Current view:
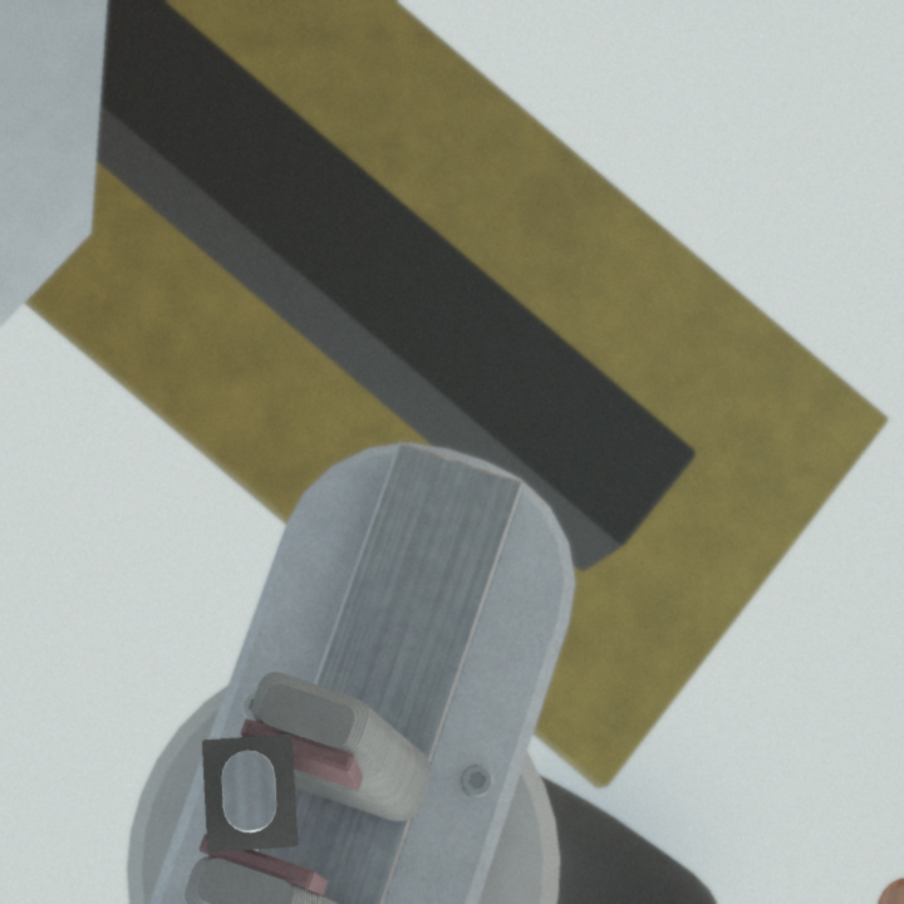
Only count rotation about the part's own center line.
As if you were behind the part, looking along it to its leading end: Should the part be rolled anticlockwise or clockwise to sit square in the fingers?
Anticlockwise
